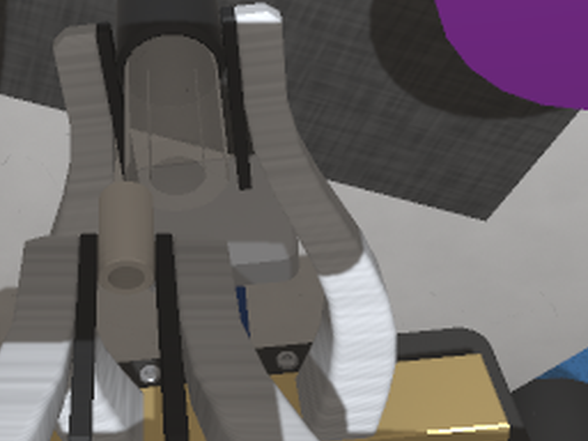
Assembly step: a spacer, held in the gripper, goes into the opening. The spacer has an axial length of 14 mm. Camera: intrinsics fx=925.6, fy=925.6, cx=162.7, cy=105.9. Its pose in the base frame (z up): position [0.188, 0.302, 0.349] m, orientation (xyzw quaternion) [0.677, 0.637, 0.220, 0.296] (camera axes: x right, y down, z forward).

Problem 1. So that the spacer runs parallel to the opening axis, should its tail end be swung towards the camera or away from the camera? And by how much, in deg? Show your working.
Tip at [126, 200]
10 mm back along its center line: [126, 253]
If it were straight, that would be at [126, 254]
The difference has a component of 0.3 px towards the camera
At about 4.6 px/mm, that's 0.3 / 4.6 = 0.1 mm
Its tail end leans asin(0.1 / 10) = 1° that way, so its tip points away from the camera
Final answer: away, 1°

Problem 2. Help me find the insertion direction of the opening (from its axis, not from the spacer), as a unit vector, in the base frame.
[0.00, -0.11, -0.99]

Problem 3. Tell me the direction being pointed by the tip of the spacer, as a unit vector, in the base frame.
[0.01, -0.11, -0.99]

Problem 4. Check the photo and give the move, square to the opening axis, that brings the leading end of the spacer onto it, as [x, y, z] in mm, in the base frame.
[0.9, 7.6, -0.9]

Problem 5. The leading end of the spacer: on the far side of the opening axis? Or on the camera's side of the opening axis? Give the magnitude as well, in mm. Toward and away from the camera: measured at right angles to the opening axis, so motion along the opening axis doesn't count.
camera's side, 0.3 mm

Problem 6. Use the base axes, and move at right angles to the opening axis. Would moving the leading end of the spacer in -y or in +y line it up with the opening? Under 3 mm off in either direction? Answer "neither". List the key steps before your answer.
Move right ≈ 7.7 mm, along [0.08, 0.99, -0.11]
Move away from the camera ≈ 0.3 mm, along [1.00, -0.08, 0.01]
y: 7.7 × 0.99 + 0.3 × -0.08 = 7.6 mm
Final answer: +y

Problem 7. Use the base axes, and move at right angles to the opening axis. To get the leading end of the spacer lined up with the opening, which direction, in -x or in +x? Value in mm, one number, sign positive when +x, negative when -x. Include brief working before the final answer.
Move right ≈ 7.7 mm, along [0.08, 0.99, -0.11]
Move away from the camera ≈ 0.3 mm, along [1.00, -0.08, 0.01]
x: 7.7 × 0.08 + 0.3 × 1.0 = 0.9 mm
Final answer: 0.9
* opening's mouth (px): [177, 176]
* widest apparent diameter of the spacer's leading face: 54 px
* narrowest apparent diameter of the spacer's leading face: 36 px
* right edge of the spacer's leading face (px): [153, 199]
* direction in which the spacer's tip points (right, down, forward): [-0.03, -0.67, 0.74]
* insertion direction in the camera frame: [-0.03, -0.67, 0.74]
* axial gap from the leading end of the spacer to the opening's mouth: 4.7 mm
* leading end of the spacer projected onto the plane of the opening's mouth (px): [126, 176]
